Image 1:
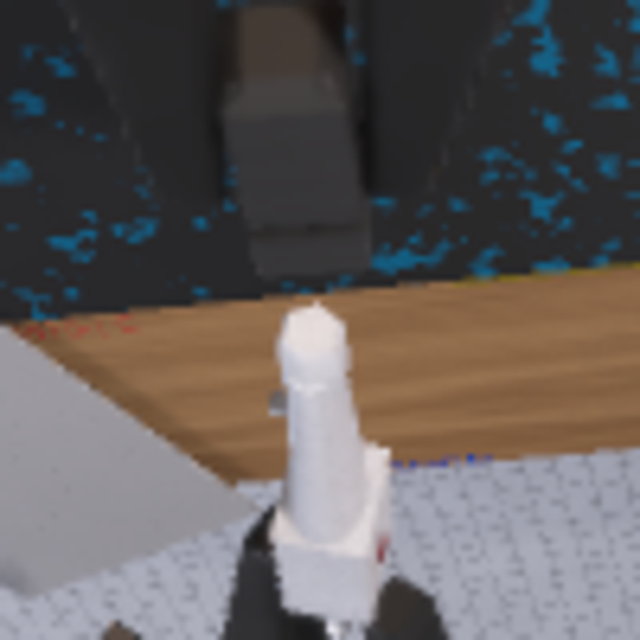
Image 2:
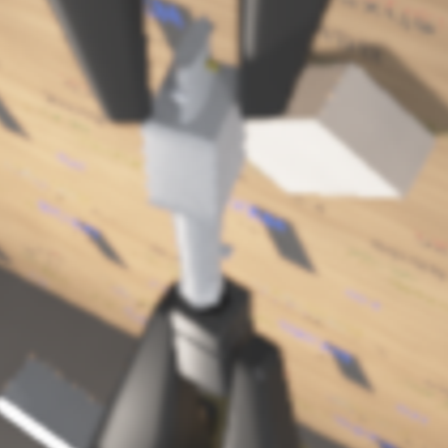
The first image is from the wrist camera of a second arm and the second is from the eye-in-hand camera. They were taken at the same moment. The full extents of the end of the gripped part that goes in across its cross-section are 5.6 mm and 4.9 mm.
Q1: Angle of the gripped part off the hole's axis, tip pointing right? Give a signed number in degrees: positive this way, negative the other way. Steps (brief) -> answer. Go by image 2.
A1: Tip at [202, 290]
50 mm back along its center line: [195, 99]
If it were straight, that would be at [179, 90]
The difference has a component of 15.1 px right
At about 9.08 px/mm, that's 15.1 / 9.08 = 1.7 mm
Its back end leans asin(1.7 / 50) = 2° that way, so its tip points left
Final answer: -2

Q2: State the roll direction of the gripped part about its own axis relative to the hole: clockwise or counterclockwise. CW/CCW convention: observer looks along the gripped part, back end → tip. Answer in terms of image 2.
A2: Counterclockwise

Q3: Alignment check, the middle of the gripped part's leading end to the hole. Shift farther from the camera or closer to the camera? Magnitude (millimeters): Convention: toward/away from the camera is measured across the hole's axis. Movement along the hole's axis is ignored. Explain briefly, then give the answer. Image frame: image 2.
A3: Image 2: tip at [202, 290], hole at [212, 299]
Image 1: tip at [310, 330], hole at [314, 222]
Let g be the gap along the axis, d the offset away from image 2's camera, and s the offset to the right in image 2
s ≈ -1.3 mm
In image 2 it looks 1.4 mm out along the axis: 0.43 g + 0.9 d + 0.01 s = 1.4
In image 1 it looks 8.4 mm out along the axis: 0.51 g - 0.57 d - 0.65 s = 8.4
Solving: g = 10.8 mm, d = -3.6 mm
Final answer: Farther, 3.6 mm

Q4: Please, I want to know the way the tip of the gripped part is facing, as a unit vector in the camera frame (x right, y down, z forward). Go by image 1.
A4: [-0.05, -0.54, -0.84]

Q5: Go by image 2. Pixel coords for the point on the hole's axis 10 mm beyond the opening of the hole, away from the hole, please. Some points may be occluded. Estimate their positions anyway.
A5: [209, 268]

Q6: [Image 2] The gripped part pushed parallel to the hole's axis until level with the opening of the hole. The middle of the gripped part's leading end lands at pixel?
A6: [206, 323]

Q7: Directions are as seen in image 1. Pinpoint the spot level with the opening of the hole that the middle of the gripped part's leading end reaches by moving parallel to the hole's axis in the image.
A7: [296, 264]

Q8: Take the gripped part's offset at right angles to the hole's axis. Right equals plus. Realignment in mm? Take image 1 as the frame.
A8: 1.9 mm

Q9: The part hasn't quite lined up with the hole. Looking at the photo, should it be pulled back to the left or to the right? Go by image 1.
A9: It should be pulled back to the right.
